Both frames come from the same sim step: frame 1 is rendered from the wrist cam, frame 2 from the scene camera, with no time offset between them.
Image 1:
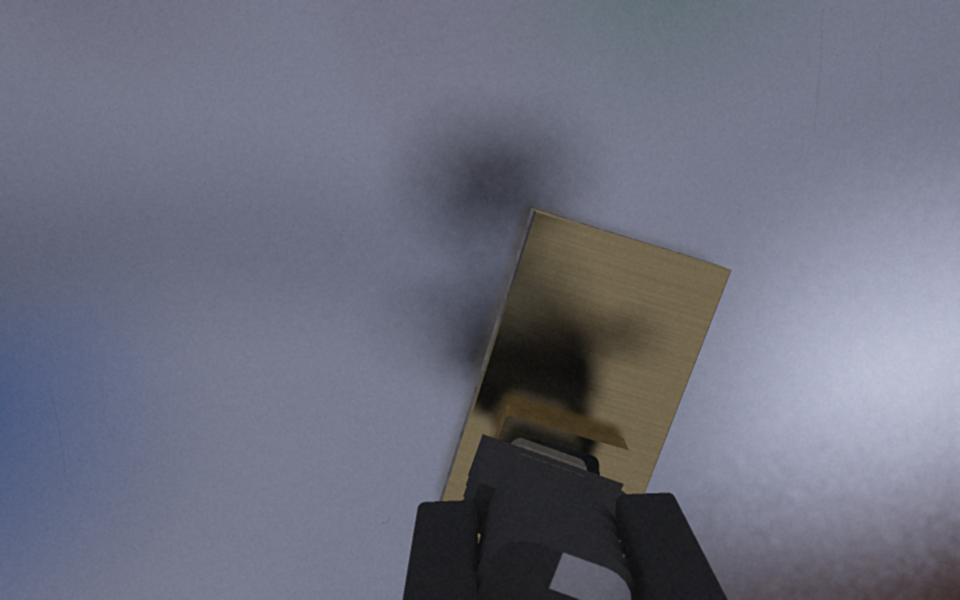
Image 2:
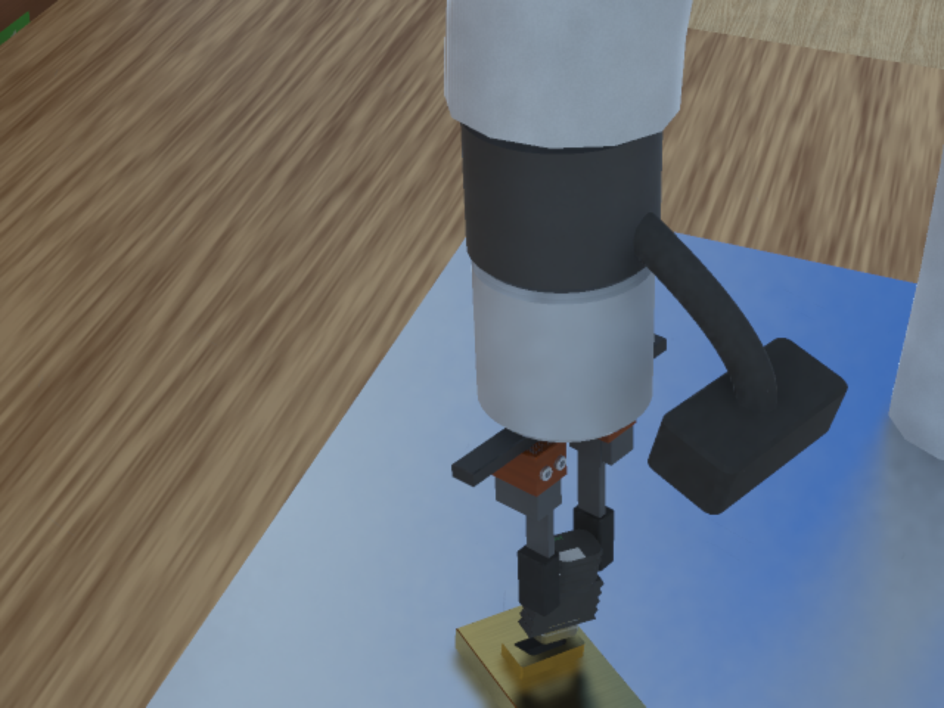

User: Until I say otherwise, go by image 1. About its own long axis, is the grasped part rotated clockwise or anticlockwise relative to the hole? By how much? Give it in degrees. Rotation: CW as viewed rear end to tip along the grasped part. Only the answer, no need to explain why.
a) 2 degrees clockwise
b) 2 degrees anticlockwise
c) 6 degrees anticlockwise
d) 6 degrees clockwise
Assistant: a
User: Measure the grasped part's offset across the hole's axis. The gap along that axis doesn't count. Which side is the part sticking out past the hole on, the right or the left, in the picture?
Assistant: left
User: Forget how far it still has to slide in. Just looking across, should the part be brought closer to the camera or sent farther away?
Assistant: farther away
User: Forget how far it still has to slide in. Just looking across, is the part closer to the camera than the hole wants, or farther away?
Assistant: closer
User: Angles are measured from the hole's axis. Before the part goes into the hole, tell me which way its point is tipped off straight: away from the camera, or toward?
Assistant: Away
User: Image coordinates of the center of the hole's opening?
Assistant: (558, 465)
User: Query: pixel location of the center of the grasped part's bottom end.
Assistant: (544, 465)
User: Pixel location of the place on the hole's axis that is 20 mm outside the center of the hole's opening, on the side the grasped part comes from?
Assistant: (568, 514)
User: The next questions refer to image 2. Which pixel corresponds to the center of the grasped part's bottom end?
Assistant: (554, 632)
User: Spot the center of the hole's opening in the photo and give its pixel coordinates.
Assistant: (543, 642)
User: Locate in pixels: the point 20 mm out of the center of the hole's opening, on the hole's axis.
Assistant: (547, 605)
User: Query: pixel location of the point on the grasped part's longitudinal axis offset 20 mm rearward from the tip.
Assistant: (562, 595)
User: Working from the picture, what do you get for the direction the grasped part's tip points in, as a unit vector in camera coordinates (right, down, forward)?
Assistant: [-0.12, 0.81, 0.57]
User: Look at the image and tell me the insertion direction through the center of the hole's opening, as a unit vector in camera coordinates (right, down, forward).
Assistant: [-0.05, 0.82, 0.58]
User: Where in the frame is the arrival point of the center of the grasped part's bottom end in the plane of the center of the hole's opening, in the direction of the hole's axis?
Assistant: (553, 640)
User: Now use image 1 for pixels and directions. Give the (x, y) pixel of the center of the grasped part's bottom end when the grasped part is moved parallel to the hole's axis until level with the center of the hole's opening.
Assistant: (542, 456)
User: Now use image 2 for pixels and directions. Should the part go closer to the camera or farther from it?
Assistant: Closer
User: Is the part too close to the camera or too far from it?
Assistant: Too far
